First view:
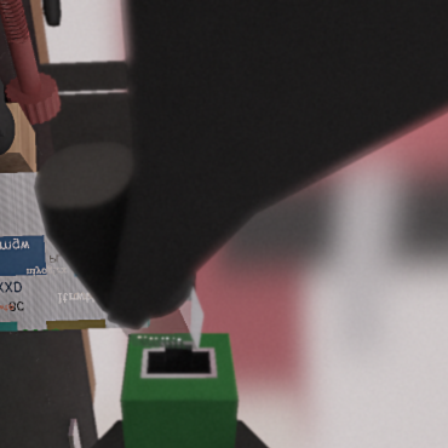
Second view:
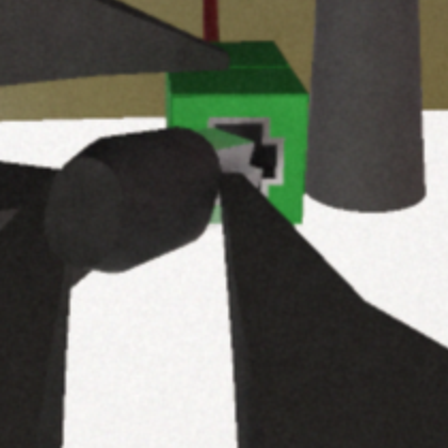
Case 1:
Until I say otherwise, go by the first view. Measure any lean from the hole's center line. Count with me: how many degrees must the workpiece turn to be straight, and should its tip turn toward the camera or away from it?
28 degrees, toward the camera.
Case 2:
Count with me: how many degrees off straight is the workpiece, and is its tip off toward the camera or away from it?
28 degrees, away from the camera.
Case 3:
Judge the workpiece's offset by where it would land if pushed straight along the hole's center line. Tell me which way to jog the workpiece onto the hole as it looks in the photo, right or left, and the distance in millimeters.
Right, 1.8 millimeters
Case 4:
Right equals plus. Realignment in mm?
1.8 mm
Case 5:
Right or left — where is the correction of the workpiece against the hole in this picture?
Right
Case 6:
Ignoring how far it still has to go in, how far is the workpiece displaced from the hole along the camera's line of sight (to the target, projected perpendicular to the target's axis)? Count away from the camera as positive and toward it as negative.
-3.2 mm
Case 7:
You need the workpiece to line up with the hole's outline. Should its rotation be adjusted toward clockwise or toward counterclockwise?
It should be adjusted toward counterclockwise.
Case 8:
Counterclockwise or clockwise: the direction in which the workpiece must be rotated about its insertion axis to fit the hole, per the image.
counterclockwise
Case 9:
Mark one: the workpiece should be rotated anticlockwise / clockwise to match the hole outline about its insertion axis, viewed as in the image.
anticlockwise
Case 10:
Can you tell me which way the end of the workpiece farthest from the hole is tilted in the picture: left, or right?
Left
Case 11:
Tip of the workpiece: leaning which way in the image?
Right
